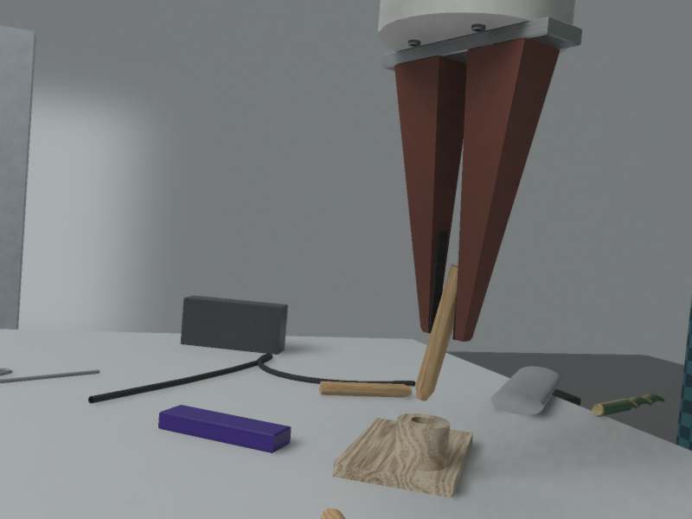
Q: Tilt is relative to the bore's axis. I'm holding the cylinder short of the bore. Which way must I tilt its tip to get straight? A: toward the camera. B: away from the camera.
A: A

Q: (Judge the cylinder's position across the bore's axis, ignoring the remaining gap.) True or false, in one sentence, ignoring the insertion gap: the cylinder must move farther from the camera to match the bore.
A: True, it must move farther from the camera.

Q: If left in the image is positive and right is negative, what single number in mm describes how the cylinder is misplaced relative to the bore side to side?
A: +1.6 mm

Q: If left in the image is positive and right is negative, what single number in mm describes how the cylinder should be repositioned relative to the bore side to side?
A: -1.6 mm

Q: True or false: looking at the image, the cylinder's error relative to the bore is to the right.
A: False

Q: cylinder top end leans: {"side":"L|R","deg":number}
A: {"side":"R","deg":11}
